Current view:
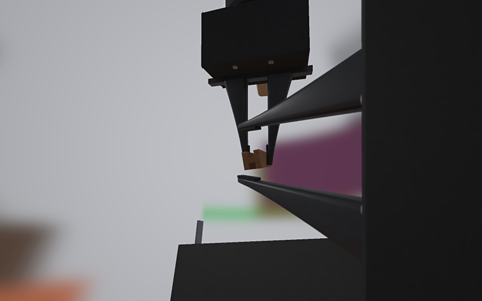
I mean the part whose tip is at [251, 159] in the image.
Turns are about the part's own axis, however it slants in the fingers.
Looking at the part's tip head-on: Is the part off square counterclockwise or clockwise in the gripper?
counterclockwise
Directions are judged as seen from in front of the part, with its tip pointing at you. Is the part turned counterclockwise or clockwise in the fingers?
counterclockwise
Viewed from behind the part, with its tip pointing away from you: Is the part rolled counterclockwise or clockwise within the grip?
clockwise
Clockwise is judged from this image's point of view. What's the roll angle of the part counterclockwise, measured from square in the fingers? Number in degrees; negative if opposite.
10
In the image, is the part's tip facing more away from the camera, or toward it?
toward
